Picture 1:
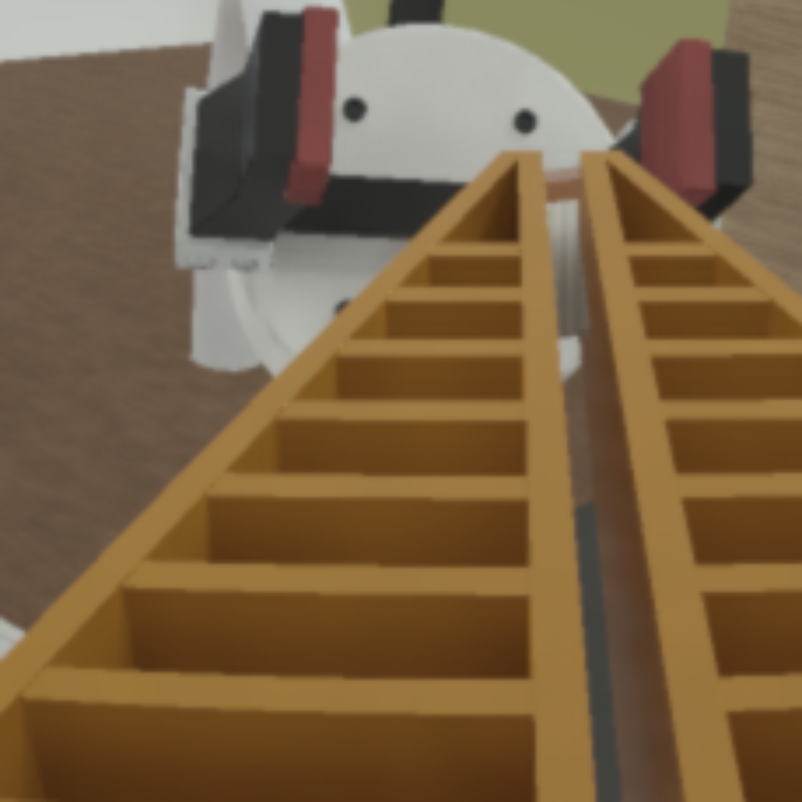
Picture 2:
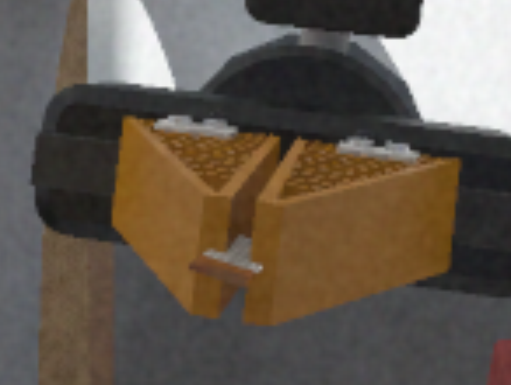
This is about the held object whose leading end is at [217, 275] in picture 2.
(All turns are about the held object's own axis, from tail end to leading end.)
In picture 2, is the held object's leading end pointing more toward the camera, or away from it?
Toward

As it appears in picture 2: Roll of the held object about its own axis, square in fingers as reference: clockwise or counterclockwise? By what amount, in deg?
9 deg clockwise

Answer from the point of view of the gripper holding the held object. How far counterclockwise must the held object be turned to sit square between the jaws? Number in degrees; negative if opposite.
-9
